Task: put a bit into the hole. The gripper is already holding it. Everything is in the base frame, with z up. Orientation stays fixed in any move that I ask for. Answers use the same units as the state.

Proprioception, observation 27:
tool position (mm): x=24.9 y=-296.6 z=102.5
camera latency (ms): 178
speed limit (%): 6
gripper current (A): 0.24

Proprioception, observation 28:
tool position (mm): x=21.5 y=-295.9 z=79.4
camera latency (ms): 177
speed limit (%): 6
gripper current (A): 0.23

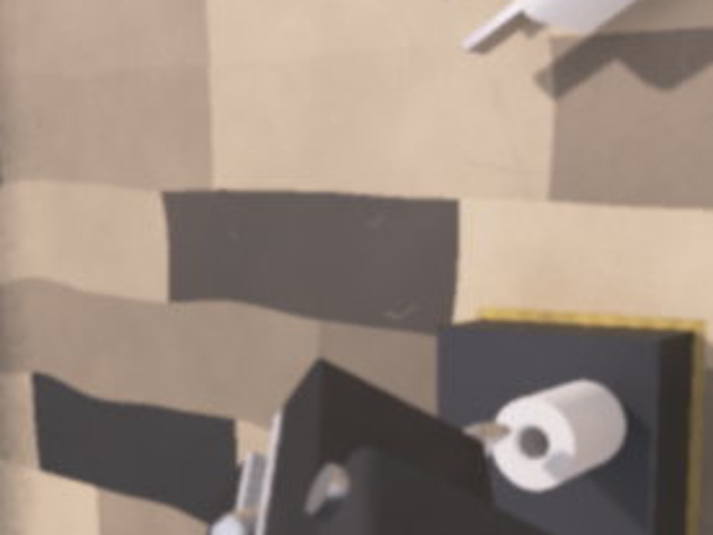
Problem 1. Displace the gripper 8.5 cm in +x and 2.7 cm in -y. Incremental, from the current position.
x=85.0 y=-27.0 z=0.0
